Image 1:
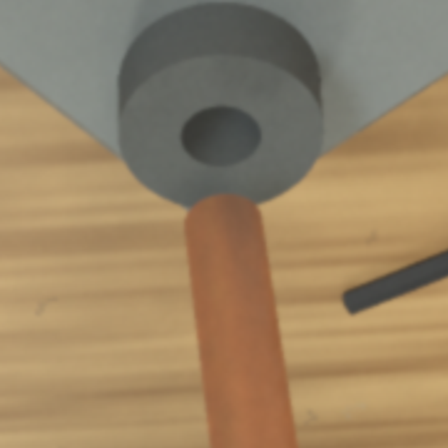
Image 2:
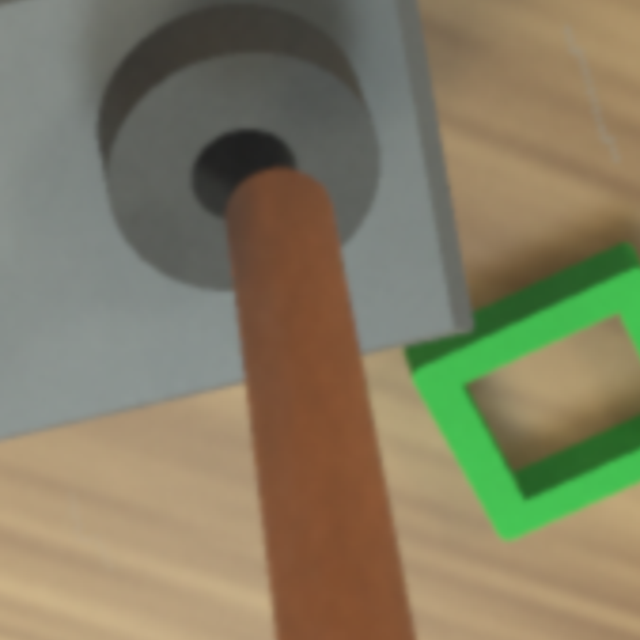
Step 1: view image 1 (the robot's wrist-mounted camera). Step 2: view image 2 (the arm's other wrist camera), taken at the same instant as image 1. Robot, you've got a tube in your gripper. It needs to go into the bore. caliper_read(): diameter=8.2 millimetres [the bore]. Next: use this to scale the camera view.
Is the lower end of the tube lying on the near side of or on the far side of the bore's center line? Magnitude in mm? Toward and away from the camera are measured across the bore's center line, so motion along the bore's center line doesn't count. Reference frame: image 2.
2 mm to the near side

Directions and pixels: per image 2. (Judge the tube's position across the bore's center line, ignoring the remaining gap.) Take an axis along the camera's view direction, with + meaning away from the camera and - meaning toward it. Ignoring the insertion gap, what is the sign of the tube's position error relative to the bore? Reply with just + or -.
-

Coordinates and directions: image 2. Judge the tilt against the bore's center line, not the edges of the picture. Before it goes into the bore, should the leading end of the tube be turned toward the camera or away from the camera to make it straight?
toward

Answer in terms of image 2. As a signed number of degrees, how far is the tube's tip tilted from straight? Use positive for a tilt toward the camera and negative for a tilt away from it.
-3°

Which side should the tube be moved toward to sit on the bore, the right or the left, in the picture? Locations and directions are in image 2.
left

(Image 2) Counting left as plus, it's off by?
-2 mm

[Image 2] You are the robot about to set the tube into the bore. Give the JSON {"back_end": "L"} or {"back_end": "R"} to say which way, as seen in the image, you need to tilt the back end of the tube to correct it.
{"back_end": "R"}

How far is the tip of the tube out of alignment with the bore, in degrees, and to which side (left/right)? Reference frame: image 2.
3 degrees, right
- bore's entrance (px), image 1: [220, 136]
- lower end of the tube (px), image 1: [223, 222]
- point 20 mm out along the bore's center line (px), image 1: [225, 281]
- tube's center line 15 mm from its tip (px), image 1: [238, 336]
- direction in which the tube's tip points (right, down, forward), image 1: [-0.09, -0.81, 0.58]
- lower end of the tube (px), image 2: [279, 216]
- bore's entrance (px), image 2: [244, 175]
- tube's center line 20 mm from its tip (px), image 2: [302, 364]
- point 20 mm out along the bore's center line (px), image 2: [282, 320]
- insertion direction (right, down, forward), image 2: [-0.11, -0.56, 0.82]
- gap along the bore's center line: 10 mm
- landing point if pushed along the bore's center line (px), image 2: [260, 150]
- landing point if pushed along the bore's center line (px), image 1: [221, 155]
